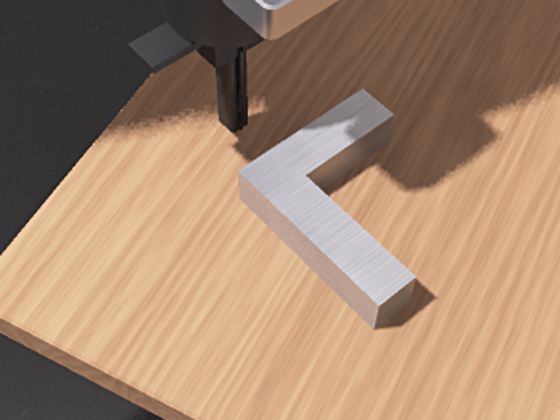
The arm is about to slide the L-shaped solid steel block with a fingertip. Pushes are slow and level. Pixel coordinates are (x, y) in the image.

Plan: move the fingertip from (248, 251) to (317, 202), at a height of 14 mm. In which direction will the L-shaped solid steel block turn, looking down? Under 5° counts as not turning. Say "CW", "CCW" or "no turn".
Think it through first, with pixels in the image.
In the image, it goes mostly right.
The center of mass is at (326, 199).
The push's line passes through the center of mass.
Pushing right, through the center of mass, slides it with almost no turn.
Answer: no turn
